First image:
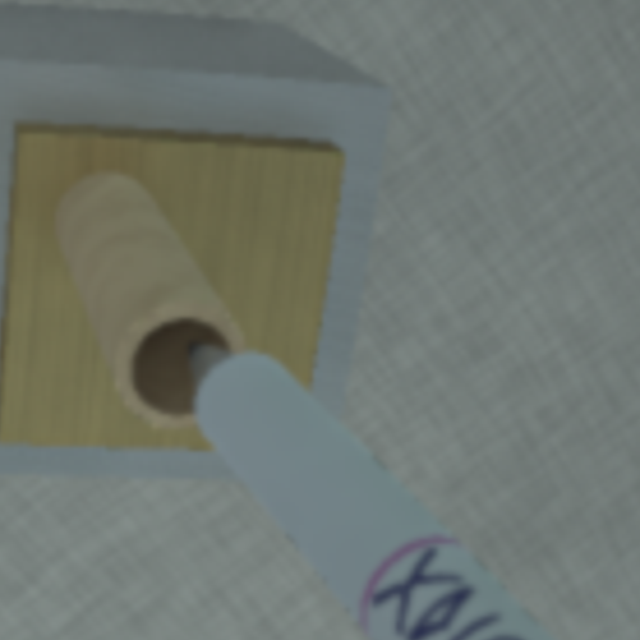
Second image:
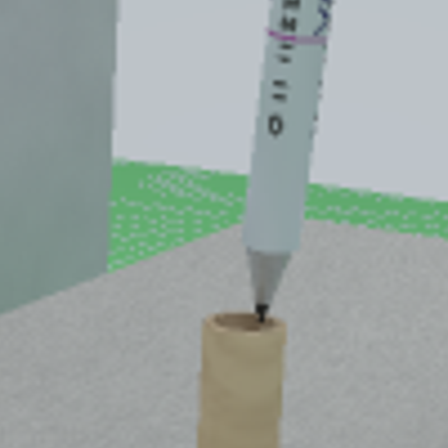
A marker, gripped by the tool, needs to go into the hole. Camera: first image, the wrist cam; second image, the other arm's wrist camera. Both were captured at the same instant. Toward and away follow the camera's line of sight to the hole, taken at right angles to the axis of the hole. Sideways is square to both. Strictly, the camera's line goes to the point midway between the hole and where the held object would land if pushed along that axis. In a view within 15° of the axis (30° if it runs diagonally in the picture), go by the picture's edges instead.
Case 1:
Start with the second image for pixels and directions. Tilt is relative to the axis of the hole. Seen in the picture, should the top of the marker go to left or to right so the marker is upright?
left

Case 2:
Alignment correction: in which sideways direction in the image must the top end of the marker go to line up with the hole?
Left

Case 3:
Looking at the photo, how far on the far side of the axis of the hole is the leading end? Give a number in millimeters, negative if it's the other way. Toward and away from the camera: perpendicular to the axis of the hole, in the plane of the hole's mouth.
+0.5

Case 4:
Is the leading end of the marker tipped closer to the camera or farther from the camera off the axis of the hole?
farther
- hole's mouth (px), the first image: (182, 367)
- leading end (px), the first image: (191, 345)
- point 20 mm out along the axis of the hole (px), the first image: (215, 433)
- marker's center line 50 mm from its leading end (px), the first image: (361, 530)
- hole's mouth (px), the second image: (244, 321)
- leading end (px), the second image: (260, 321)
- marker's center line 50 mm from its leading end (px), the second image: (289, 95)
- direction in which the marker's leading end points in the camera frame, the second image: [-0.12, 0.88, 0.45]
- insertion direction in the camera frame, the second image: [-0.06, 0.94, 0.33]
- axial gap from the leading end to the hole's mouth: 0.2 mm
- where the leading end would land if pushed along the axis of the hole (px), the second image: (260, 322)
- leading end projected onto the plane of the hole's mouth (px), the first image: (191, 345)

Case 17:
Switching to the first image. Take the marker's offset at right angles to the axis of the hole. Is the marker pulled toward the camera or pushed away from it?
pulled

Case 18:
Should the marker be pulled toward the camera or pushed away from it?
pushed

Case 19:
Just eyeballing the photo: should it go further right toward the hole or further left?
It should go further left.

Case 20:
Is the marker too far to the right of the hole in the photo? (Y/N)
Y
